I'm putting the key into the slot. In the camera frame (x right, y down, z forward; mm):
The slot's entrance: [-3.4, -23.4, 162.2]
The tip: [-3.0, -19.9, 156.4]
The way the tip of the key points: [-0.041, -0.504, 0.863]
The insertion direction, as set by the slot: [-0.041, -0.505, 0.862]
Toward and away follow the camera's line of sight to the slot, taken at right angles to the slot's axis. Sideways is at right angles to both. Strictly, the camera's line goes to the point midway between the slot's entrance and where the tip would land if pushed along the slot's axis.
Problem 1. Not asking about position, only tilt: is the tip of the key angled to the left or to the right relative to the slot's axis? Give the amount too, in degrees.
0.0°
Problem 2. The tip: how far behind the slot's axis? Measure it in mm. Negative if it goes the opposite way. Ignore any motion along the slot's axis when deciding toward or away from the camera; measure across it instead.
0.0
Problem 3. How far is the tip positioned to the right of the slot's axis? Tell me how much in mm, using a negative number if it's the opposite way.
0.1
